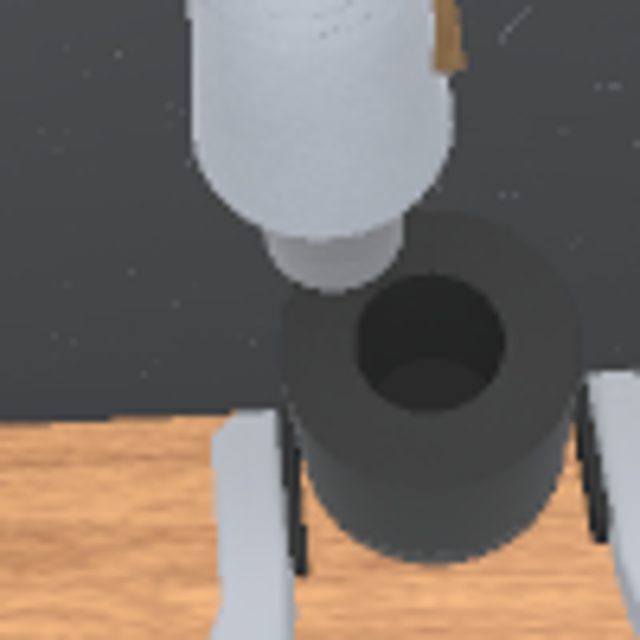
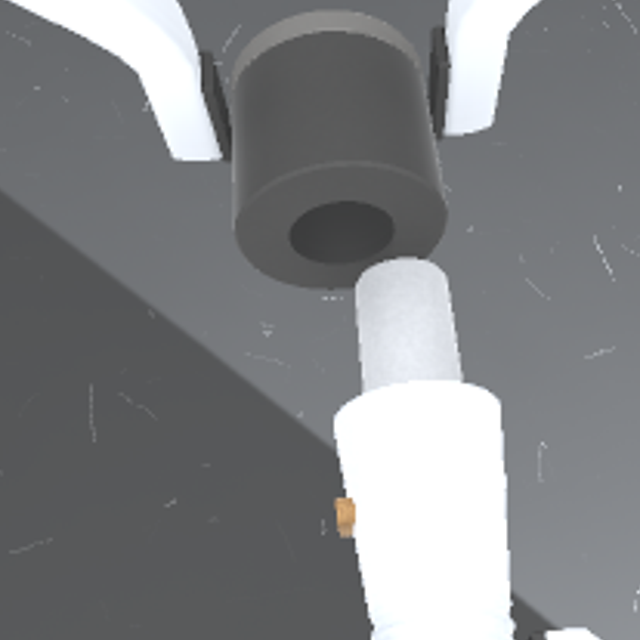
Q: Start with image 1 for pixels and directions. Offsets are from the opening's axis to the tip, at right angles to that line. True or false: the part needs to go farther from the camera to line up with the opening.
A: False

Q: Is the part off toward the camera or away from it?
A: away

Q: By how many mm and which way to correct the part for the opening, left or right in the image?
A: 7.0 mm right

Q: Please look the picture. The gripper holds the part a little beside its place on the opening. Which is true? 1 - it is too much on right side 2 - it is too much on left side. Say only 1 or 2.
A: 2

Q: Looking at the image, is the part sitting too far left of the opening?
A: Yes
